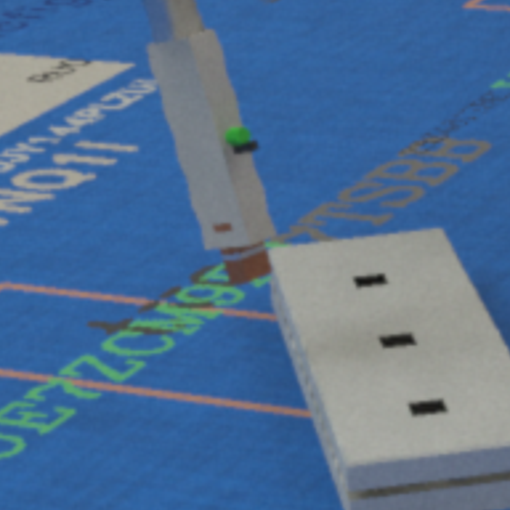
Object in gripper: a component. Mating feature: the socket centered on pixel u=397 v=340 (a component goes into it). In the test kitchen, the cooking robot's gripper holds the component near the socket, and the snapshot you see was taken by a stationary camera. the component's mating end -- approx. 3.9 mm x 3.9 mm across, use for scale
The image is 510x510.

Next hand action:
Swing the component's upper end 12° right and 11° towards the camera, pivoting on its tip. Roll it 32° clockwise, as seen from its upper end. Move the component 17.3 mm right and 2.8 mm away from the camera. Then push it straight in.

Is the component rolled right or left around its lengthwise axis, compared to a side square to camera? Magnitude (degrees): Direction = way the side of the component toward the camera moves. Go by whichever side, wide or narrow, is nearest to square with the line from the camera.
Unclear from this view: probably between 20° right and 59° right. A closer look or another angle would help.

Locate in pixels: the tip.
[251, 278]

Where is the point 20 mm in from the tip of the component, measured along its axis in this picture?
[205, 122]

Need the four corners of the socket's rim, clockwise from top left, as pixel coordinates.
[377, 336], [411, 332], [417, 344], [383, 348]

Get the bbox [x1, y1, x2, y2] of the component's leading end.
[230, 272, 273, 283]

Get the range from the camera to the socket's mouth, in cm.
38.8 cm

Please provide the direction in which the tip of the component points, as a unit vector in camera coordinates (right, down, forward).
[0.28, 0.96, 0.09]

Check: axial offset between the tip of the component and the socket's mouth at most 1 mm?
no

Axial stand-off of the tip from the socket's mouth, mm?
10.8 mm

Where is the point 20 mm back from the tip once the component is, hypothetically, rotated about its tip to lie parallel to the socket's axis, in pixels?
[237, 122]

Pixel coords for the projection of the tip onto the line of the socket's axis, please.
[391, 258]

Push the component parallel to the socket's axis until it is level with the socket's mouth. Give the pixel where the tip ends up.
[258, 360]
